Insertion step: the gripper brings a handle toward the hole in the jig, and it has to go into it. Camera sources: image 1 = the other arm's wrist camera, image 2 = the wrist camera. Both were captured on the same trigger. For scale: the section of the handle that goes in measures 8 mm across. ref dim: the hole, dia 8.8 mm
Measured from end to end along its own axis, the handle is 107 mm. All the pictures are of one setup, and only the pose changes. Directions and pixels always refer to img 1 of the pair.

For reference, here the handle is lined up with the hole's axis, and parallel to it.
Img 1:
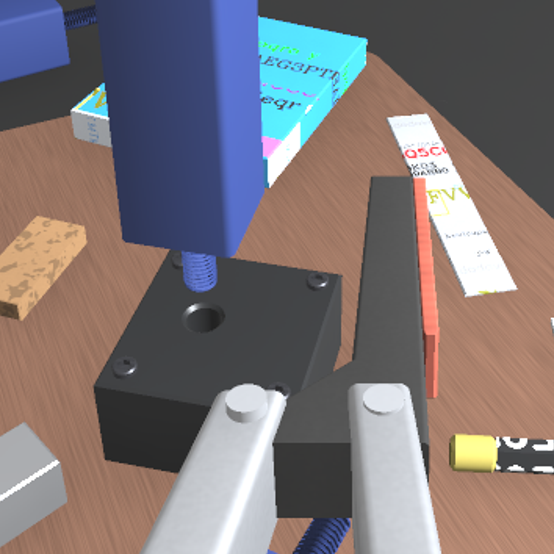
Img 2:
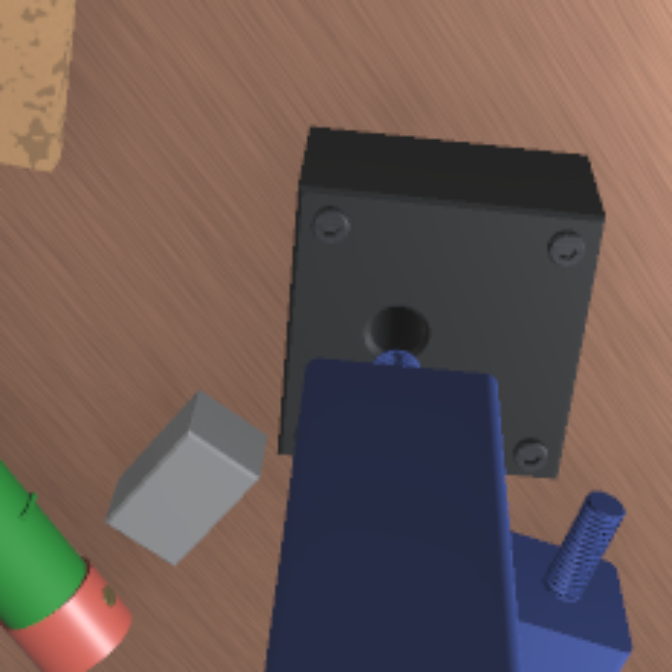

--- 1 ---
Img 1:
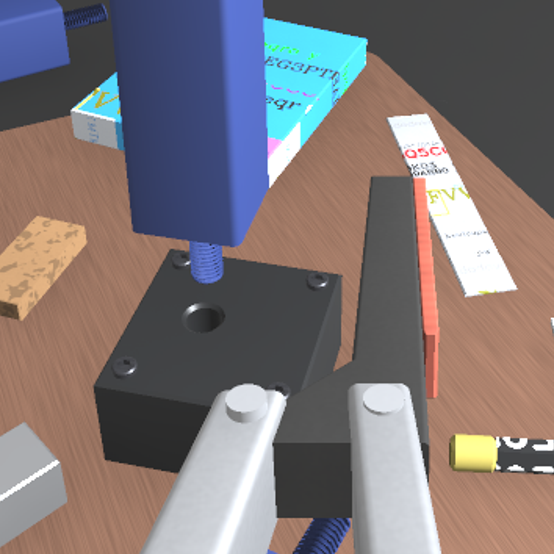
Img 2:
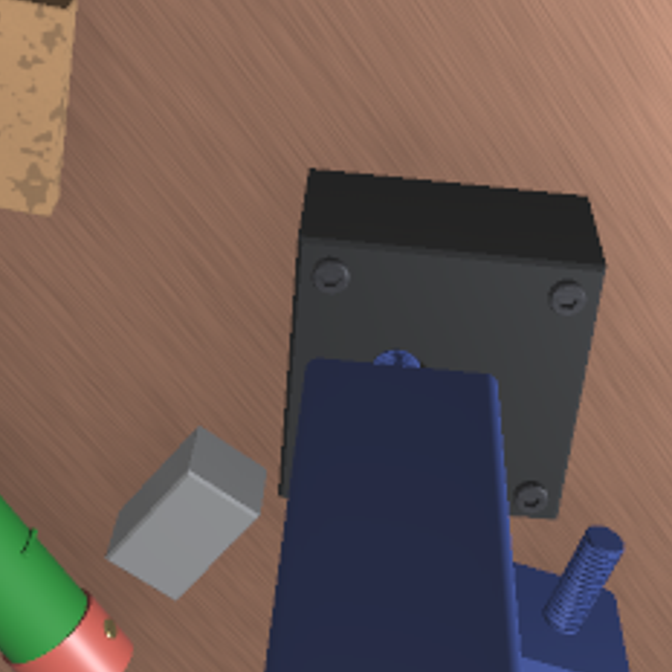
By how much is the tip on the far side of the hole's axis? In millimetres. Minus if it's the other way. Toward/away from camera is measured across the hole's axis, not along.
6.7
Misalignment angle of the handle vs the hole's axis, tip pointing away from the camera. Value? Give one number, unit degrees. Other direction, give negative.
-1.6
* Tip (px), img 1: (207, 274)
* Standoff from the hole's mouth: 8.0 mm

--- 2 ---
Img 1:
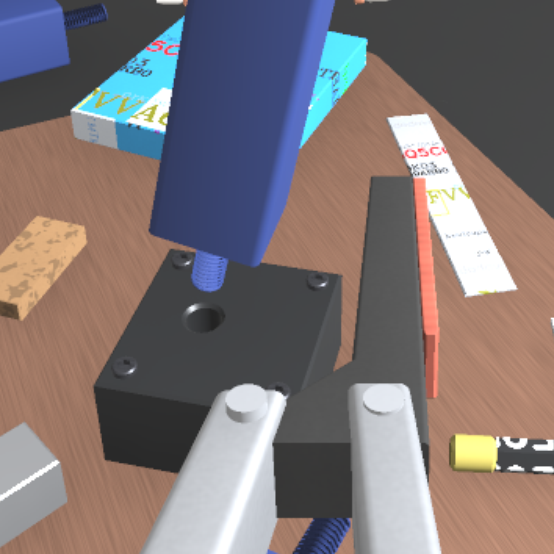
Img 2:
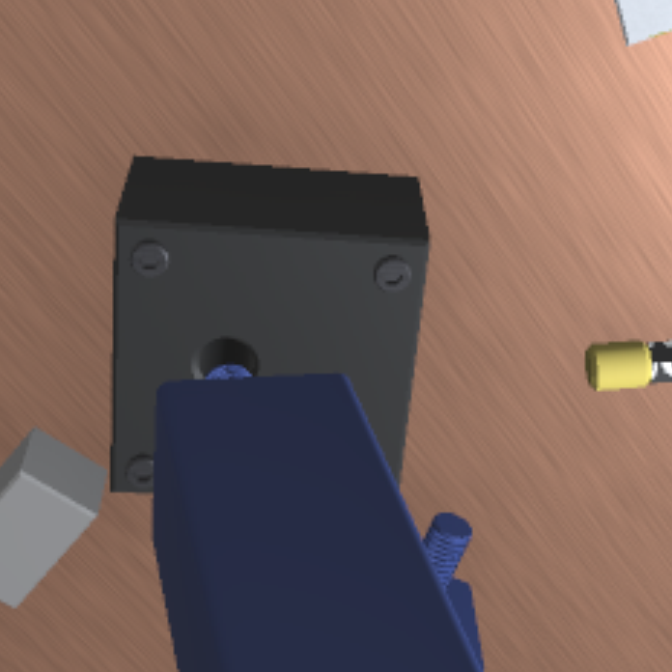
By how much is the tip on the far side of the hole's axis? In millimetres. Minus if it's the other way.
1.9
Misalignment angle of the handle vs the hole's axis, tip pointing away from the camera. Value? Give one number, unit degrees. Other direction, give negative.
2.8
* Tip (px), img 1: (207, 281)
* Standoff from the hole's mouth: 10.0 mm

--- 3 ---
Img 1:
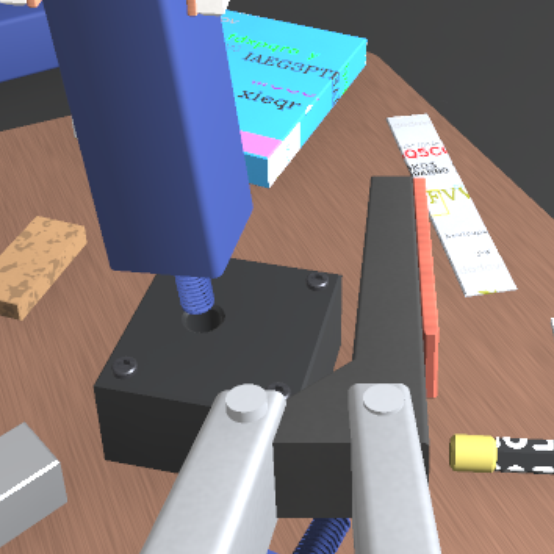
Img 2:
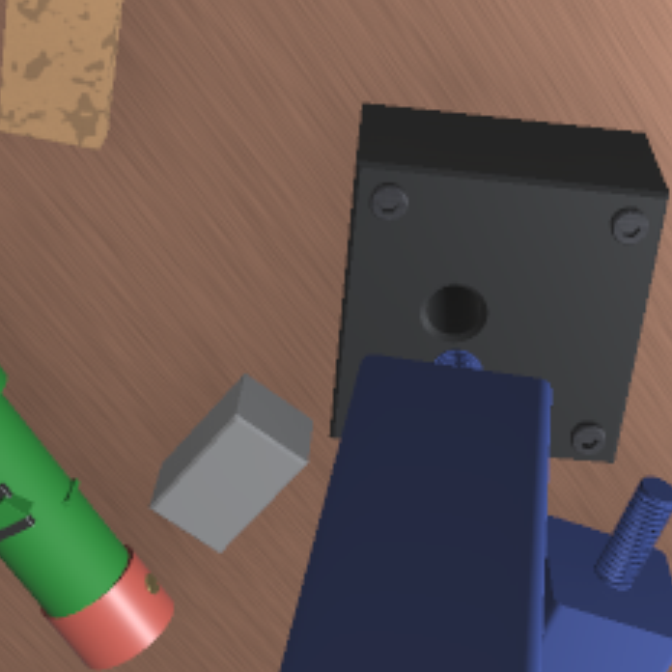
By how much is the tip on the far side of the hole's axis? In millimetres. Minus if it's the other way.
-4.9
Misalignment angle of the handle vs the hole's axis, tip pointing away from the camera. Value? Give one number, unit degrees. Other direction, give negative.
-1.4
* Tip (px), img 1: (198, 304)
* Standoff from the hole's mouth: 9.2 mm

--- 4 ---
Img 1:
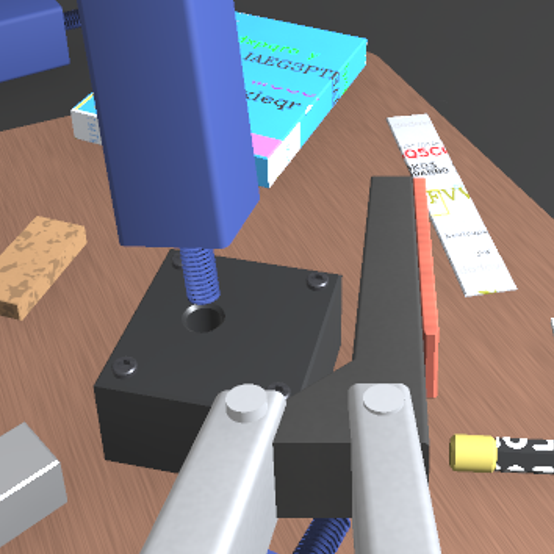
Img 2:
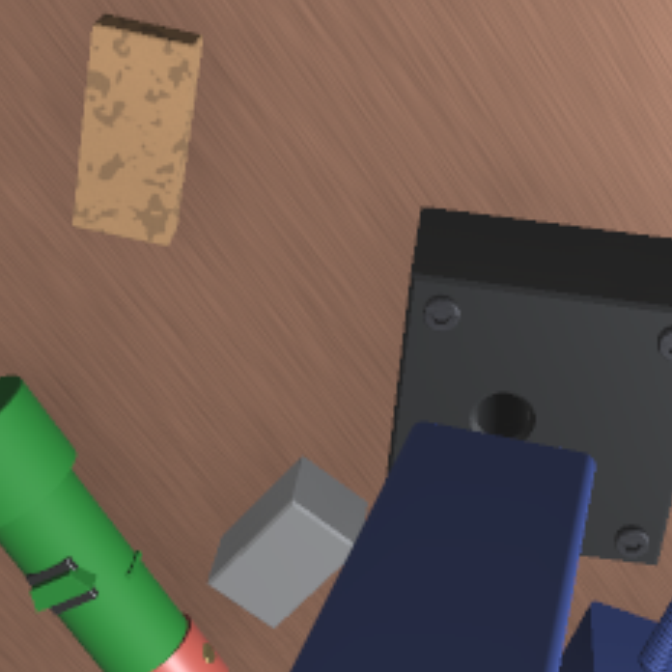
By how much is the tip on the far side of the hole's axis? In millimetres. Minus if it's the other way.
-2.5
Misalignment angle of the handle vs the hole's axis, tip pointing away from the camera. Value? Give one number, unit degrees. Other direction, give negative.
-12.3
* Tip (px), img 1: (203, 296)
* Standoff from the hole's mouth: 9.1 mm
